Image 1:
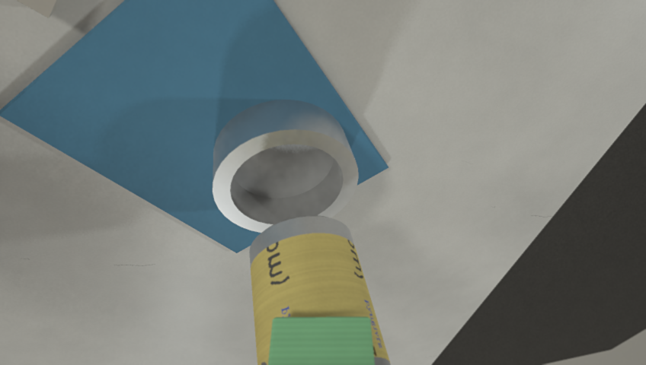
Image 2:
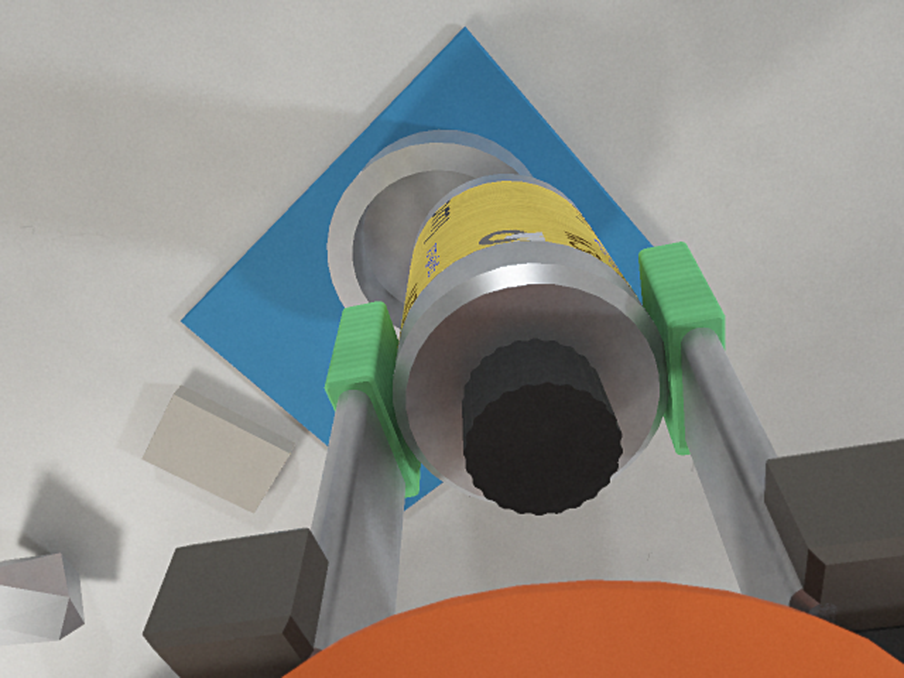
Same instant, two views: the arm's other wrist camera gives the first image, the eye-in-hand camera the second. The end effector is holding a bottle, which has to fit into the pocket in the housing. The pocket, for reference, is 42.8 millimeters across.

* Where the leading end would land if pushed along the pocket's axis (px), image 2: (501, 241)
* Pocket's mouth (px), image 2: (440, 259)
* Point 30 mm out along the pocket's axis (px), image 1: (300, 254)
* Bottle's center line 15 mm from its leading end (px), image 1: (307, 278)
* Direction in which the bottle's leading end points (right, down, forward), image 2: [0.00, -0.42, 0.91]
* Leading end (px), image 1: (300, 242)
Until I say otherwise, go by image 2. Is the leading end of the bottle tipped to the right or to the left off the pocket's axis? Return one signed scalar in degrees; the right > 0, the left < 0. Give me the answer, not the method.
-3
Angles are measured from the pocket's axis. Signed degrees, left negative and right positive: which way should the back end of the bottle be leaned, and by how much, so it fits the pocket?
-3°
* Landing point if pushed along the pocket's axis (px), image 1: (295, 213)
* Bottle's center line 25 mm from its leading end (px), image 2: (511, 305)
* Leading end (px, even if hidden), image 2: (502, 262)
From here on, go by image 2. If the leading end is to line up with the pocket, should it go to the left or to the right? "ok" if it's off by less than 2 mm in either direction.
Left
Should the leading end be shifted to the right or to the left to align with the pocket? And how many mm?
14.1 mm left
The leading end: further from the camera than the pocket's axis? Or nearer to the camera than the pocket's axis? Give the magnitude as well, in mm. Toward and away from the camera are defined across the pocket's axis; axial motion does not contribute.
6.1 mm nearer
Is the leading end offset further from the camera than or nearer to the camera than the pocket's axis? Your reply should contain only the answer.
Nearer
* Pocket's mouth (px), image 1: (288, 188)
